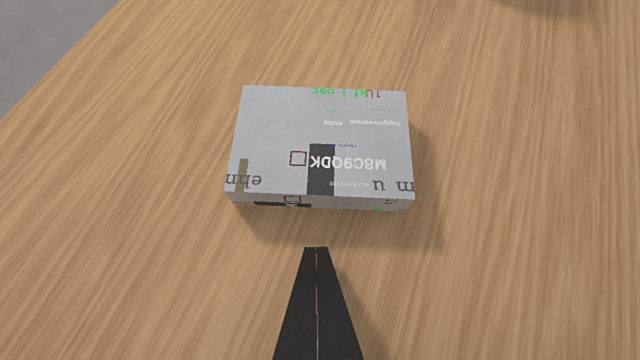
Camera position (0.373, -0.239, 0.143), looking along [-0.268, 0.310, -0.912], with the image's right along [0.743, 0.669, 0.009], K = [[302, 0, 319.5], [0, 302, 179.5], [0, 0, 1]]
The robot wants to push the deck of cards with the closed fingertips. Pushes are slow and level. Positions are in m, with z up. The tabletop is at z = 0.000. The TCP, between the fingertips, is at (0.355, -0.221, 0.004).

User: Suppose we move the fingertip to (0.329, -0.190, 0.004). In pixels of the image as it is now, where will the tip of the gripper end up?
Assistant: (318, 174)

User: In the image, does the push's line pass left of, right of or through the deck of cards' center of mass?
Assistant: Through it

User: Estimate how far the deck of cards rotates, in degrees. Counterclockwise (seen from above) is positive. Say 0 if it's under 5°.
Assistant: 0
